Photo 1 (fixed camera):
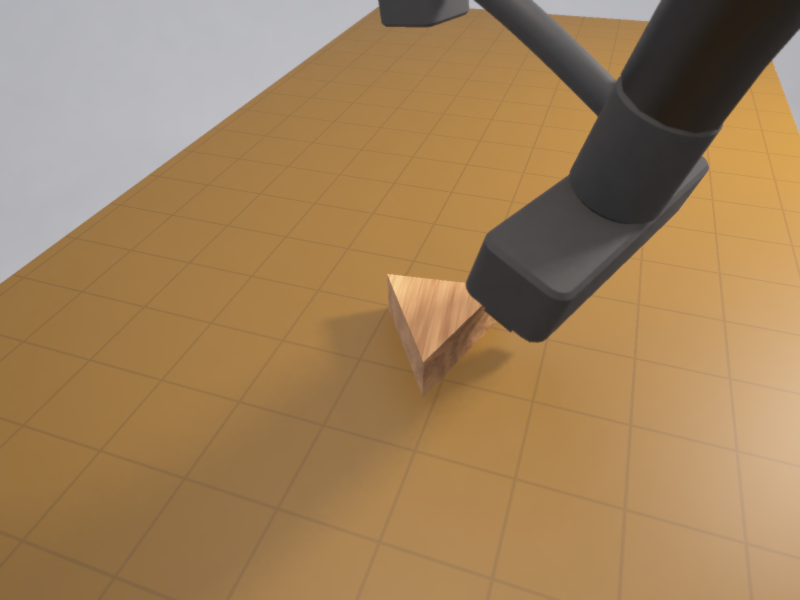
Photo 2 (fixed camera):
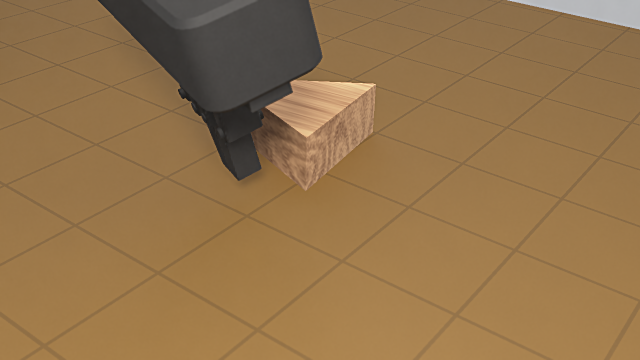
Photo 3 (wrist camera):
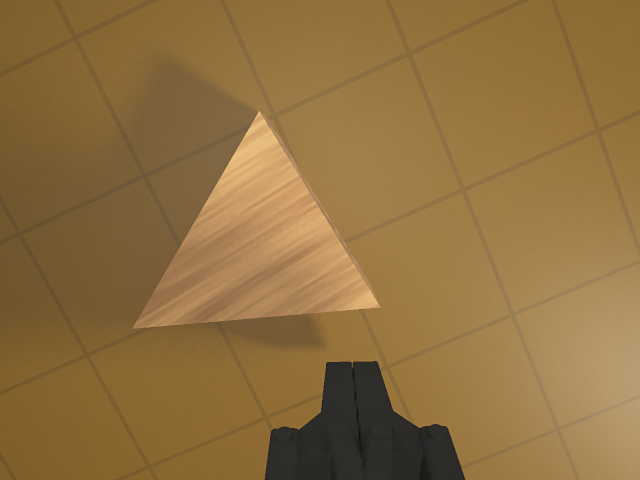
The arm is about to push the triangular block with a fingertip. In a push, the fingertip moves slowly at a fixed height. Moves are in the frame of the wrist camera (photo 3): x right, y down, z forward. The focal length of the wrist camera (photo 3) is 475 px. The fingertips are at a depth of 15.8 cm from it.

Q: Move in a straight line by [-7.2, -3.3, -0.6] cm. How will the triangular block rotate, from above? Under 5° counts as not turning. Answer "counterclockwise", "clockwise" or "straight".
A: clockwise
